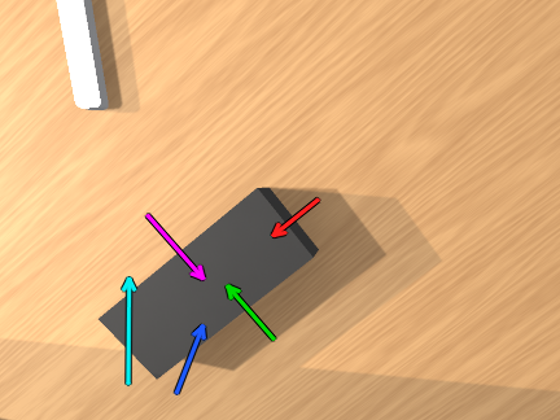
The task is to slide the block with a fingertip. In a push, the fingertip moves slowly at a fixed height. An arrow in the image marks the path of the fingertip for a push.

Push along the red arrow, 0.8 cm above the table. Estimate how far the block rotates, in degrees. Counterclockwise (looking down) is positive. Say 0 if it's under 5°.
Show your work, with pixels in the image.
The push goes from (317, 200) to (273, 235).
In the image, it goes mostly left.
The center of mass is at (213, 282). Projected to the push's height, it's at (217, 279).
The push's line passes through the center of mass.
Pushing left, through the center of mass, slides it with almost no turn.
Answer: 0
